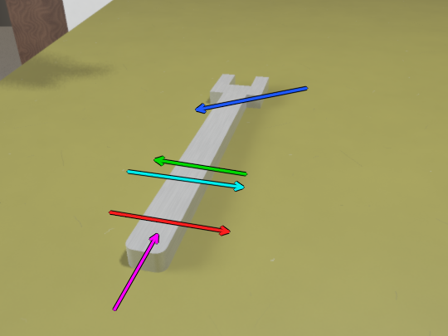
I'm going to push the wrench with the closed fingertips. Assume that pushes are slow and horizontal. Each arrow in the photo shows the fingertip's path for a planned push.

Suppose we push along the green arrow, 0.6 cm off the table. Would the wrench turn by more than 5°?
Yes
